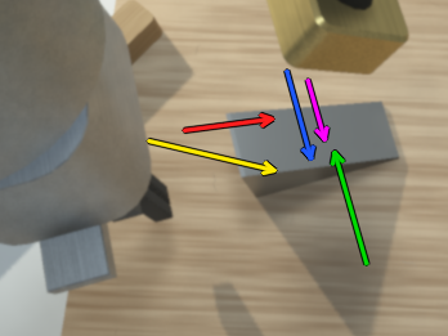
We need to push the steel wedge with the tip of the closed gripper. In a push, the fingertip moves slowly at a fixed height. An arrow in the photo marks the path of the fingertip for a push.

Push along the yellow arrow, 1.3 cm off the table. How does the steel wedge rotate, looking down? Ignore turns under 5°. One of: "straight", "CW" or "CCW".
CCW
